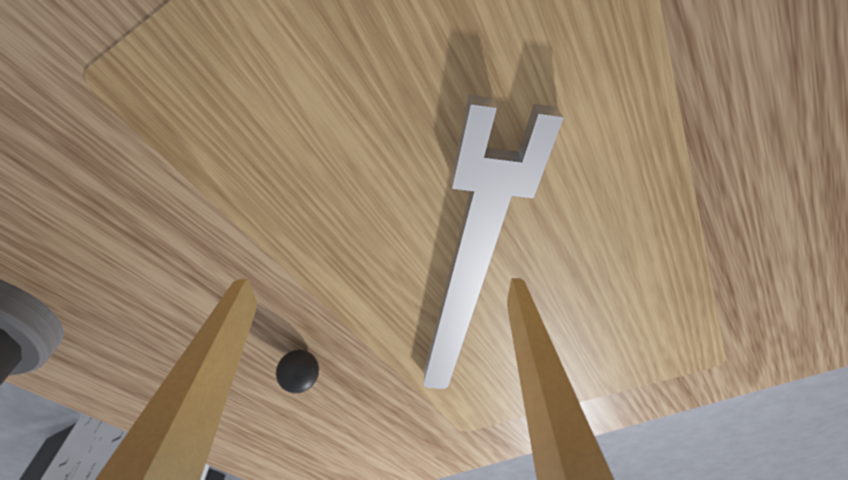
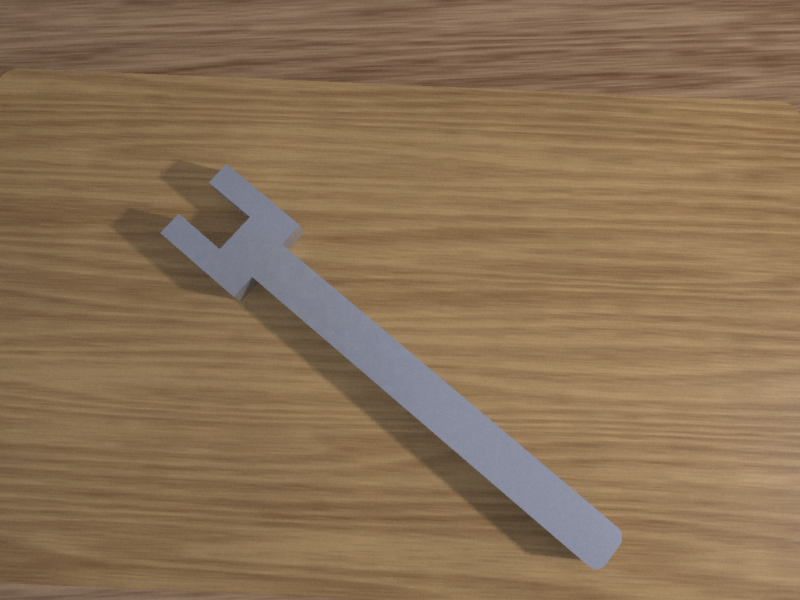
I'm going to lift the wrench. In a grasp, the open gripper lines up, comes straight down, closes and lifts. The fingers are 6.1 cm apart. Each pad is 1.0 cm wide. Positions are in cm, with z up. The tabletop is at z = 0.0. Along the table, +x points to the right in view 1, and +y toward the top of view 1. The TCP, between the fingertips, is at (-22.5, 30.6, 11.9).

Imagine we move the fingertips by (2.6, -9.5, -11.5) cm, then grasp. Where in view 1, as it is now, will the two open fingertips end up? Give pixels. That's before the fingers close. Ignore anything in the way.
(398, 256) and (502, 256)

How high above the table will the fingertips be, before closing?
0.4 cm

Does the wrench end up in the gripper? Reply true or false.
true

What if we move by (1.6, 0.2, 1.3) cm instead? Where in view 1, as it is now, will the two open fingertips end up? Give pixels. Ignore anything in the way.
(305, 331) and (593, 330)

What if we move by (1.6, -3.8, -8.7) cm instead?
(368, 205) and (503, 204)

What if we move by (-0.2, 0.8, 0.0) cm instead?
(233, 266) and (503, 264)

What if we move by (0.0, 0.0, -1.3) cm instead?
(267, 253) and (501, 253)
